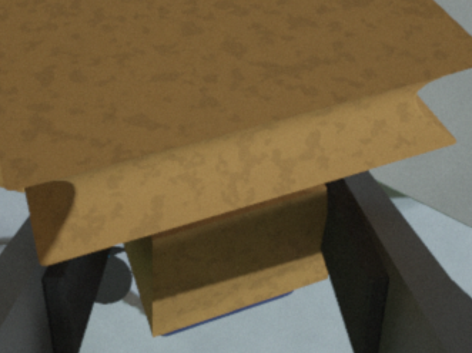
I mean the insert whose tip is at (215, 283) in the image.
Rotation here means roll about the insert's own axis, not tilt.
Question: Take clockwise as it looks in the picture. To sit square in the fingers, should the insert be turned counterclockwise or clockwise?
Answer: clockwise
